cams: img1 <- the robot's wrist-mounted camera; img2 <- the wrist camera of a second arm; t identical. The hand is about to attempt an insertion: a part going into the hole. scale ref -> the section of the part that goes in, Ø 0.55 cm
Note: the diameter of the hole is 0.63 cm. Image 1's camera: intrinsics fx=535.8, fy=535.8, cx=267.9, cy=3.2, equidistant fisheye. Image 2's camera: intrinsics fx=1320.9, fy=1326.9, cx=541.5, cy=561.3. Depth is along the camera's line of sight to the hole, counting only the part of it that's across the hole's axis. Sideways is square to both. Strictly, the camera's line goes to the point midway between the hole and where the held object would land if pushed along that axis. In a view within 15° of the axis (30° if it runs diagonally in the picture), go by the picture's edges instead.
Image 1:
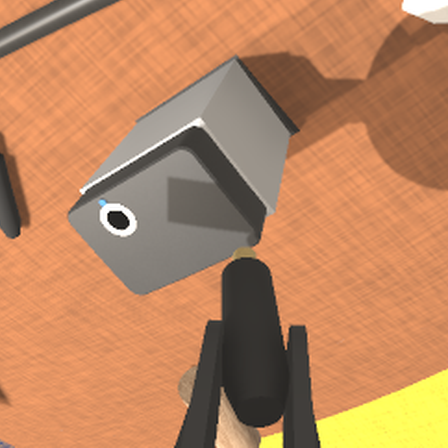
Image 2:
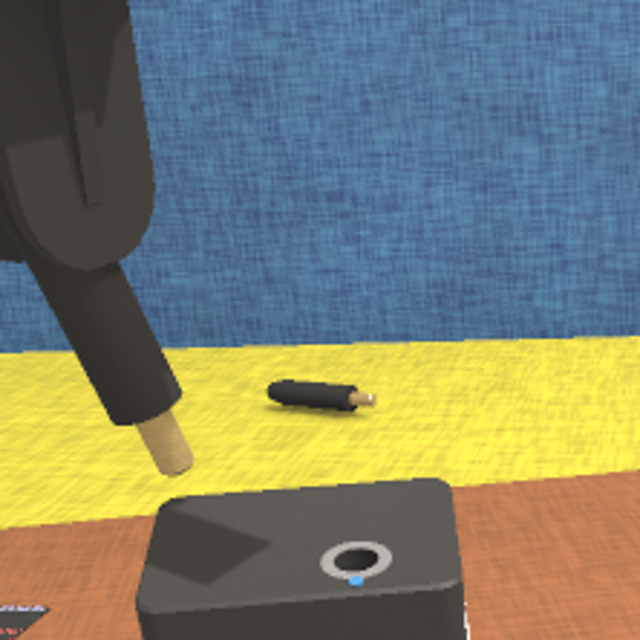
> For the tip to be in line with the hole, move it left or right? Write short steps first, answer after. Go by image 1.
Tip at (244, 255), hole at (118, 219)
Gap along the axis ≈ 5.3 mm
Pushed straight in, it lands at (247, 242)
Its miss has a component of 127.7 px right
Scale that way ≈ 4.1 px/mm
Offset = 127.7 / 4.1 = 31.1 mm
Final answer: Left

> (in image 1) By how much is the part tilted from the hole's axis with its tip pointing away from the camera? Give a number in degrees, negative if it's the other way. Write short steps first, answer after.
Tip at (244, 255)
50 mm back along its center line: (258, 399)
If it were straight, that would be at (197, 429)
The difference has a component of 42.0 px closer to the camera
At about 3.58 px/mm, that's 42.0 / 3.58 = 11.7 mm
Its back end leans asin(11.7 / 50) = 14° that way, so its tip points farther from the camera
Final answer: 14

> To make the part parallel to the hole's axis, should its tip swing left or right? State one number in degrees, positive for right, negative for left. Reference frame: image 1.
6
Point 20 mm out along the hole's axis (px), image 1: (87, 266)
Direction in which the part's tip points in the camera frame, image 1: [-0.08, -0.02, 1.00]
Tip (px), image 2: (179, 469)
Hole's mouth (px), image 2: (356, 559)
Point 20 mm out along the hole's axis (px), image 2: (341, 429)
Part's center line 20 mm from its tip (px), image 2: (118, 350)
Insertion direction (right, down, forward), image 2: [0.02, 0.85, 0.53]
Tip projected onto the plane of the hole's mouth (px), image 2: (185, 500)

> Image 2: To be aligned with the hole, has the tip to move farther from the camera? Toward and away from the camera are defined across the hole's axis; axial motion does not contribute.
No
